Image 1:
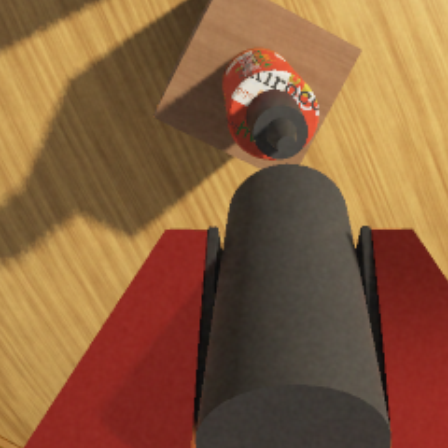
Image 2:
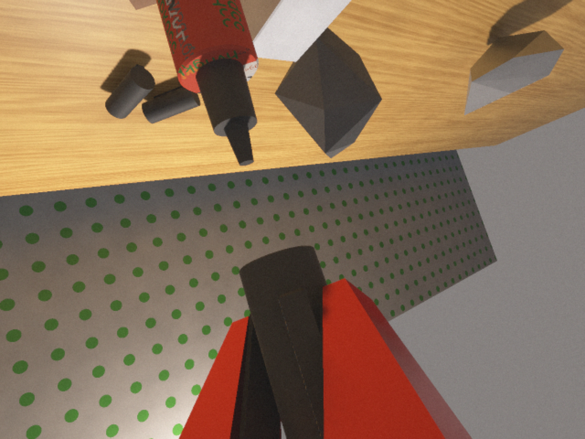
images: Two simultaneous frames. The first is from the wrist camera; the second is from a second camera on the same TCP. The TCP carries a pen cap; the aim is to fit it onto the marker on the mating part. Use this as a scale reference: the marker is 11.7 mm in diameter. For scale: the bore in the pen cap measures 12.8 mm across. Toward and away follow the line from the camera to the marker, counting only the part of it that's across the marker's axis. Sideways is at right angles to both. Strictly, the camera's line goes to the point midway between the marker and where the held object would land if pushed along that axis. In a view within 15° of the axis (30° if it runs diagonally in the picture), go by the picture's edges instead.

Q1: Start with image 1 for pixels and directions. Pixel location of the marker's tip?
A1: (286, 145)
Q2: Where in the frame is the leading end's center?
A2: (287, 216)
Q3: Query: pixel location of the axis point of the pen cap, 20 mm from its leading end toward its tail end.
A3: (290, 304)
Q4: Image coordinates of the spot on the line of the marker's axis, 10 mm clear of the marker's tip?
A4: (294, 162)
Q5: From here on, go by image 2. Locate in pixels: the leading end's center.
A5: (276, 259)
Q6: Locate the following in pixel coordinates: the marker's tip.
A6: (246, 163)
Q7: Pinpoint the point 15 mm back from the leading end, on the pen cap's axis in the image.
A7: (299, 330)
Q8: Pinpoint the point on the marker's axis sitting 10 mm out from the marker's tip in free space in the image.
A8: (258, 204)
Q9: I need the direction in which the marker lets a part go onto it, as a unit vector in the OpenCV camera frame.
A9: [-0.29, -0.95, 0.11]
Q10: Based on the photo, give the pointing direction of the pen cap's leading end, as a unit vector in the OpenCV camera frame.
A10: [-0.31, -0.91, 0.28]
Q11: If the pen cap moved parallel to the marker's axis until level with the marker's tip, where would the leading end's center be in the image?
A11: (246, 156)
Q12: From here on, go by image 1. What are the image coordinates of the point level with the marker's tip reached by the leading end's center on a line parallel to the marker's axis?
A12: (271, 166)
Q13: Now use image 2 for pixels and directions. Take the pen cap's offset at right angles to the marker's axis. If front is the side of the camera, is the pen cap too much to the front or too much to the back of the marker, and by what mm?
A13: Too much to the front, 4.6 mm.
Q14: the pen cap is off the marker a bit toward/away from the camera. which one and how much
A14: toward, 4.6 mm
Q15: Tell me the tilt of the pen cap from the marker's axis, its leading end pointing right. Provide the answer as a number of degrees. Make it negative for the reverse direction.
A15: -1
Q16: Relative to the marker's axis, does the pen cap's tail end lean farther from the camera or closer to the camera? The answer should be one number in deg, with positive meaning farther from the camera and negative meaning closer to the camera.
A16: -10
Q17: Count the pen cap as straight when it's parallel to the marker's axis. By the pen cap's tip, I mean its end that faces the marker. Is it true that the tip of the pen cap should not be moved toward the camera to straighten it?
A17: No
